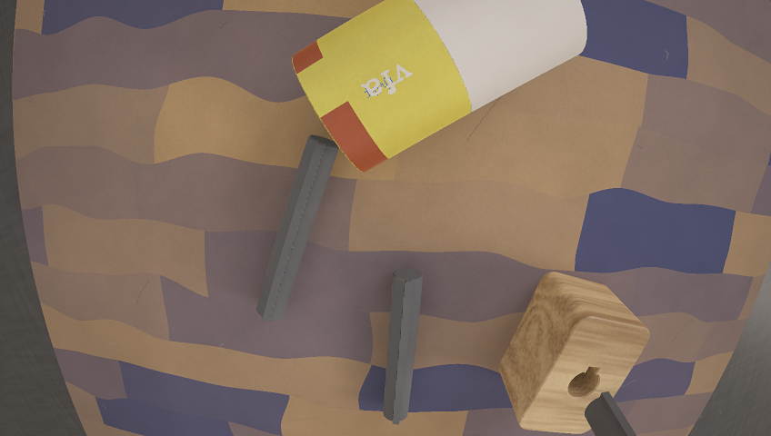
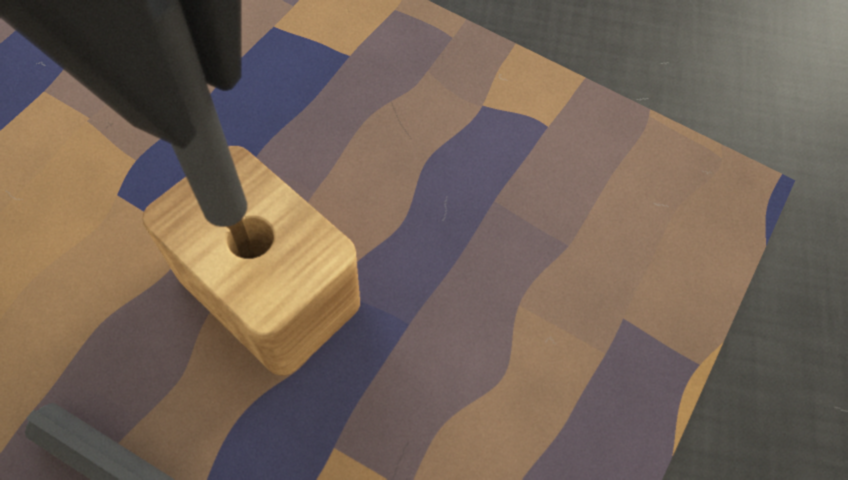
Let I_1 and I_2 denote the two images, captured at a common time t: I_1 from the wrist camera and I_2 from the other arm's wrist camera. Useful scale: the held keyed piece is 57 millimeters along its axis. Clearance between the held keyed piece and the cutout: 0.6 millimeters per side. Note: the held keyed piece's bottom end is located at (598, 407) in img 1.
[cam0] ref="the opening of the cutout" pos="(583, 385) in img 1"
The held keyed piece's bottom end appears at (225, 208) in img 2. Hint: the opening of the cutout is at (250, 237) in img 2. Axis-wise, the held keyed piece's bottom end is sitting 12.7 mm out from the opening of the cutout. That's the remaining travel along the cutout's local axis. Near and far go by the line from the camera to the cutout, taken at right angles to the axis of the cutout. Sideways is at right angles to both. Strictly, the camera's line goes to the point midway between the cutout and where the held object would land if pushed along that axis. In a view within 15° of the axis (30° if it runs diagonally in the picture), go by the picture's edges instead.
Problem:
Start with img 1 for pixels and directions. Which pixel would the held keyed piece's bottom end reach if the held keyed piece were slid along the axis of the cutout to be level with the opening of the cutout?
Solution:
(582, 379)
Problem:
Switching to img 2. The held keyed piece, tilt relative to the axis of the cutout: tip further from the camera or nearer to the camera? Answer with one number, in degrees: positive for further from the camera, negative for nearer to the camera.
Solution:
0
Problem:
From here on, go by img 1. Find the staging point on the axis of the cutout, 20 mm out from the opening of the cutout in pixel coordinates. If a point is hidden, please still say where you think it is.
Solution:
(610, 430)
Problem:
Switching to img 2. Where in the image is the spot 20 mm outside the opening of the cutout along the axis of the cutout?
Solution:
(233, 190)
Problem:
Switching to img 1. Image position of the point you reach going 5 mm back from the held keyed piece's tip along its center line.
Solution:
(605, 419)
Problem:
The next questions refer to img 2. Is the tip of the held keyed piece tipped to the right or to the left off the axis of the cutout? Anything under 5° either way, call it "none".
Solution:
none
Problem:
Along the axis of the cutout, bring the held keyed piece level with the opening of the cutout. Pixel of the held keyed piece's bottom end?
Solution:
(237, 237)
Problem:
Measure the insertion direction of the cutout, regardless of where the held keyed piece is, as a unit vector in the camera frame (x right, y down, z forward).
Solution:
[-0.04, 0.46, 0.89]
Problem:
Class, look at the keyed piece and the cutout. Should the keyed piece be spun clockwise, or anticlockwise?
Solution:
clockwise
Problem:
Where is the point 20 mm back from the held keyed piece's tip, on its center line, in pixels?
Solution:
(203, 153)
